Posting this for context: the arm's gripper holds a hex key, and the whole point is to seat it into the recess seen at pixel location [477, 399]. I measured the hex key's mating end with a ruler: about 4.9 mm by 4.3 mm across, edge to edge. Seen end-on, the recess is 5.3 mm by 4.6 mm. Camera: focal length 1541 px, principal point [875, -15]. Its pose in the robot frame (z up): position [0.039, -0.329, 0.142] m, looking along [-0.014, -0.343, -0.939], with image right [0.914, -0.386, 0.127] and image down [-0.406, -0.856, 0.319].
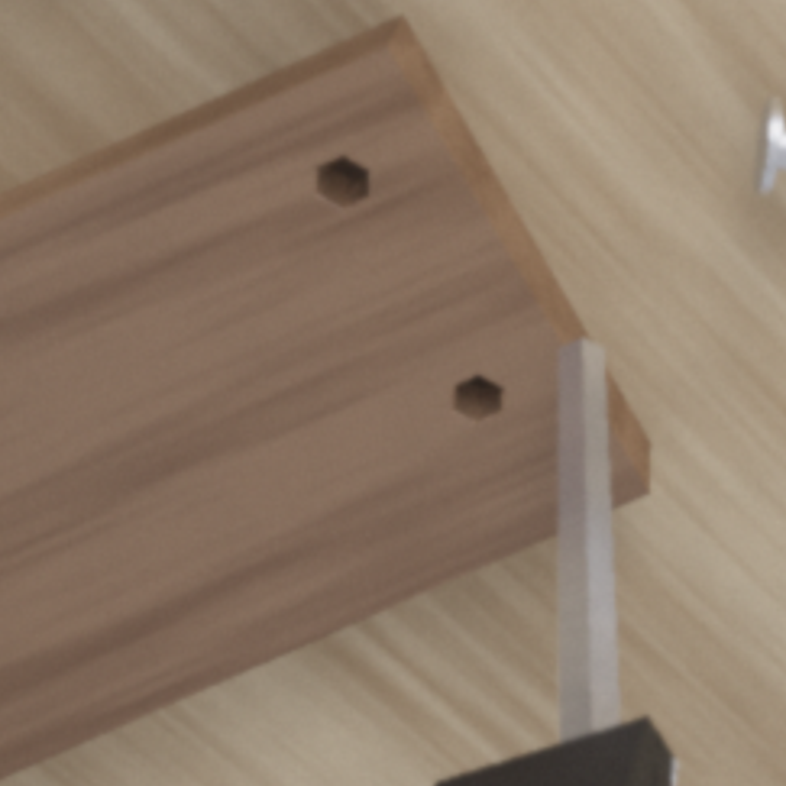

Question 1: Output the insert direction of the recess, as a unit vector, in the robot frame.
[0.00, 0.00, -1.00]
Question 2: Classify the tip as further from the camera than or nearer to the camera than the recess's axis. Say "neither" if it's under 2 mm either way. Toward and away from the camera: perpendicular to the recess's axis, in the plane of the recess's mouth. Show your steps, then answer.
Tip at [580, 355], recess at [477, 399]
Gap along the axis ≈ 2.3 mm
Pushed straight in, it lands at [581, 343]
Its miss has a component of 66.7 px nearer to the camera
Scale that way ≈ 8.96 px/mm
Offset = 66.7 / 8.96 = 7.4 mm
Answer: nearer
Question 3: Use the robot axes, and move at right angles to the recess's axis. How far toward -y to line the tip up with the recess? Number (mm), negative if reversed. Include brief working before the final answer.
Move to the right ≈ -9.1 mm, along [0.83, -0.56, 0.00]
Move further from the camera ≈ 7.4 mm, along [-0.56, -0.83, 0.00]
y: -9.1 × -0.56 + 7.4 × -0.83 = -1.0 mm
Answer: 1.0
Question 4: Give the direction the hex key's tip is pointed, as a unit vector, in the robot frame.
[0.00, 0.16, -0.99]
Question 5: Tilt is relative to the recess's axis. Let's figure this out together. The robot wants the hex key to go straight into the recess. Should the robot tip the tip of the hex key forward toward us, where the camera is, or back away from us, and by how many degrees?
Back away from us, 8 degrees.
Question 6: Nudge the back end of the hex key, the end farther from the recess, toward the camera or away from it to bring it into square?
Toward the camera
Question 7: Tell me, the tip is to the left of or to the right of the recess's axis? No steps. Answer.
right
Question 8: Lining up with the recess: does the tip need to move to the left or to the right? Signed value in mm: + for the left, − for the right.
9.1
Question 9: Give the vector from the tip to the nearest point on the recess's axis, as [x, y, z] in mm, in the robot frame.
[-11.7, -1.0, 0.0]
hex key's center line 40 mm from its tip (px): [588, 716]
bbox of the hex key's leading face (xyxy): [557, 336, 603, 374]
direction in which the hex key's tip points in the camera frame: [-0.18, -0.45, 0.87]
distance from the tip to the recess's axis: 11.8 mm
